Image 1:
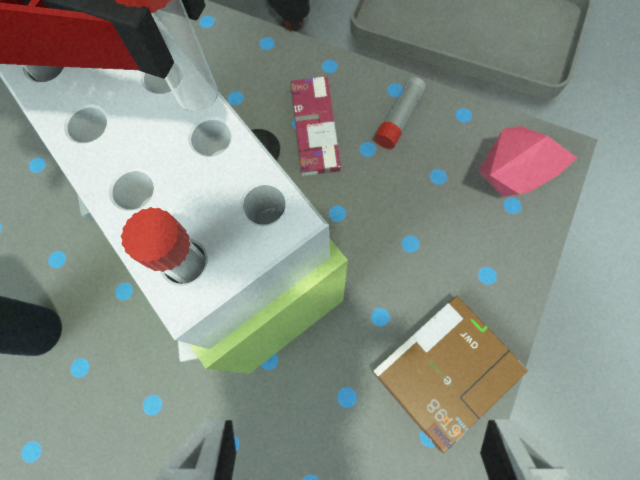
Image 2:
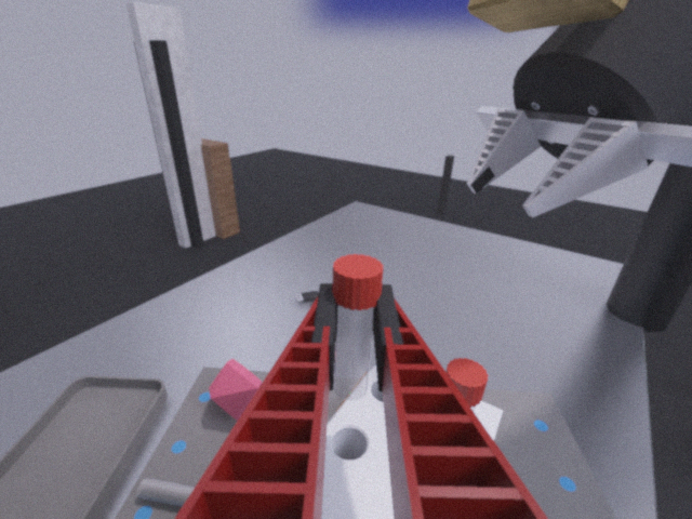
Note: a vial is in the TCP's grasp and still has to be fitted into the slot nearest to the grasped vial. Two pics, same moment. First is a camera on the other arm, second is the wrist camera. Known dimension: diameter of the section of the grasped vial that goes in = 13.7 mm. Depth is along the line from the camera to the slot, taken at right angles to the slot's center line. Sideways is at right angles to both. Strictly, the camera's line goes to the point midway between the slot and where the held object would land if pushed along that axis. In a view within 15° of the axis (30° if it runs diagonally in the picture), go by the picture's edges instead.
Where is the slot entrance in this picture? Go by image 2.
(349, 441)

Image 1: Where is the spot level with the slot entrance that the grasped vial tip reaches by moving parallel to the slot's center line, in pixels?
(218, 138)

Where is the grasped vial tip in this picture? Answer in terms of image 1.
(198, 95)

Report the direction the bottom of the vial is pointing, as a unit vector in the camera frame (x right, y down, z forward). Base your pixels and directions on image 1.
[0.03, 0.29, 0.96]

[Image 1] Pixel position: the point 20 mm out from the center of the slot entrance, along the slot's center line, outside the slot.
(196, 108)

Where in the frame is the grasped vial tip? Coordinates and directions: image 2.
(350, 388)

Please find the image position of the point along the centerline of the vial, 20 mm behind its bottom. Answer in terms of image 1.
(179, 55)

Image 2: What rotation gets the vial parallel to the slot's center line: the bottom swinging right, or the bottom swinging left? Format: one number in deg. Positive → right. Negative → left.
1

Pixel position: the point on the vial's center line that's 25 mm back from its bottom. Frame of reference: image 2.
(353, 342)

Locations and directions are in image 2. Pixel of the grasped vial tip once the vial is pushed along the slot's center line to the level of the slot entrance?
(349, 434)

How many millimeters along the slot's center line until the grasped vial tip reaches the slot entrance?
29.4 mm

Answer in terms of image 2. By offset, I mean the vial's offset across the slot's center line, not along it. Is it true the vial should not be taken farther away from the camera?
Yes

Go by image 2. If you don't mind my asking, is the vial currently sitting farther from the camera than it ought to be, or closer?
farther

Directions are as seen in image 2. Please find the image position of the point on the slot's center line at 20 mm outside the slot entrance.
(350, 411)

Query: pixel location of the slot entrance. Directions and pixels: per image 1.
(210, 136)
